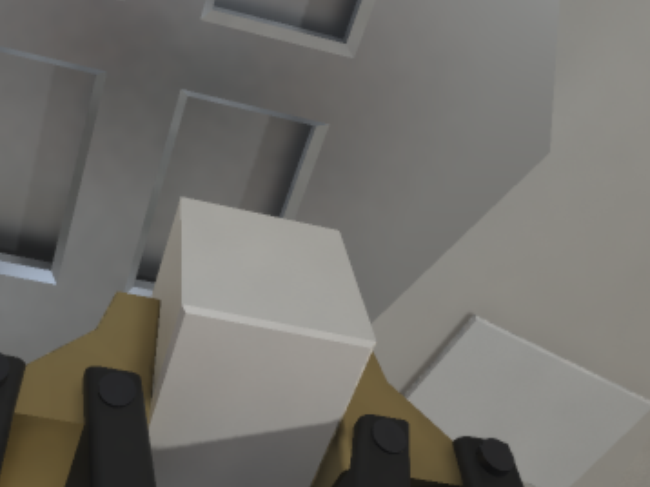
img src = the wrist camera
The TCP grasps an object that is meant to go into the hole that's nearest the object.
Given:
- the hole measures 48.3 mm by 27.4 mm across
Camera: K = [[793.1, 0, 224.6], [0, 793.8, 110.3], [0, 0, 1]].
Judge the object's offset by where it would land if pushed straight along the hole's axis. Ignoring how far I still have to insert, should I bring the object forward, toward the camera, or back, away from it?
I should bring it back.
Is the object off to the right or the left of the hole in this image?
The left
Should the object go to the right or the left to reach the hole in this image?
The right
